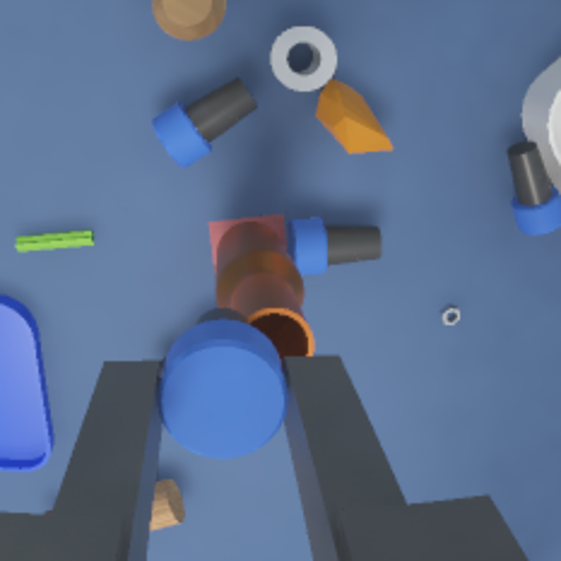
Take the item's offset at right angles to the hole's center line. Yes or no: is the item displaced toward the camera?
Yes
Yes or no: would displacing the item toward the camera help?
No
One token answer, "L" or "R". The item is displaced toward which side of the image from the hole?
L
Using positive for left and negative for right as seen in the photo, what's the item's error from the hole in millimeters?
+13.1 mm
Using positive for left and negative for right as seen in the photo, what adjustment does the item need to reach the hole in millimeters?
-13.1 mm
